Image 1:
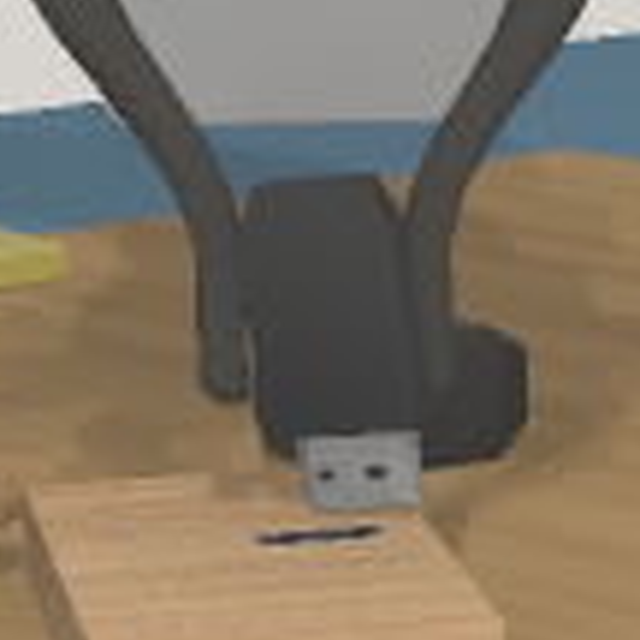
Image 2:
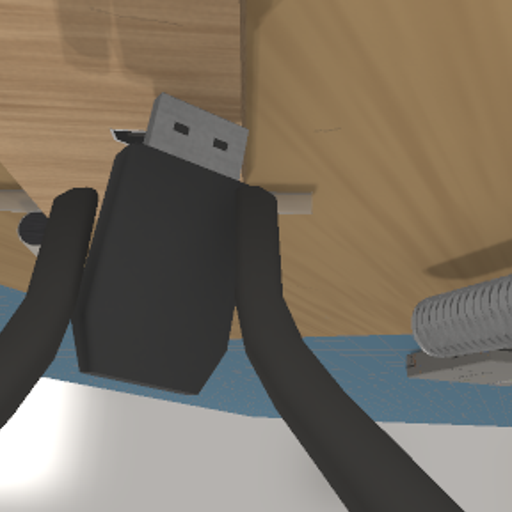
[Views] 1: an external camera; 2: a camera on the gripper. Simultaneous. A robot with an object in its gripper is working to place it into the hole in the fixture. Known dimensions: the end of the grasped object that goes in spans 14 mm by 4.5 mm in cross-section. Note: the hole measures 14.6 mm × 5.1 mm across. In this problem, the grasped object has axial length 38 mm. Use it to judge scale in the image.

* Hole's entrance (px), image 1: (318, 536)
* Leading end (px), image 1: (363, 504)
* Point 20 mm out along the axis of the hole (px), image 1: (310, 361)
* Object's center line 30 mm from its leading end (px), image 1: (323, 249)
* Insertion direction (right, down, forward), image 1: [0.05, 0.99, 0.14]
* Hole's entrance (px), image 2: (161, 140)
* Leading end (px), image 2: (200, 115)
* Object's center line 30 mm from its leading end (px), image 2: (154, 320)
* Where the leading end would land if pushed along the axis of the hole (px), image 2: (200, 110)
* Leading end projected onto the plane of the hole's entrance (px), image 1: (363, 511)
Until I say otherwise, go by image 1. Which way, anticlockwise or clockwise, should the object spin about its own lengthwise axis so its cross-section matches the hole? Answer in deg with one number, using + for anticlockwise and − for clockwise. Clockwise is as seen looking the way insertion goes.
+31
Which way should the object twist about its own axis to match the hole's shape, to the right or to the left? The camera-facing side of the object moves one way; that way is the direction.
Right
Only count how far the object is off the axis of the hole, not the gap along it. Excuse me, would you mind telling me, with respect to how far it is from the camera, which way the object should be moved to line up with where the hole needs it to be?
Nearer the camera
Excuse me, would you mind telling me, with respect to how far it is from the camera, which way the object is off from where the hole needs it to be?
Too far from the camera
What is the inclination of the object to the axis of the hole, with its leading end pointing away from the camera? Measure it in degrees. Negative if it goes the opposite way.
+1
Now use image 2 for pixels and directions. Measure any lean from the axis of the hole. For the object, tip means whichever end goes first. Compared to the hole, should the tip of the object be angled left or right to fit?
Left.
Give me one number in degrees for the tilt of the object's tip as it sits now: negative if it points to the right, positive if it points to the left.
-6°
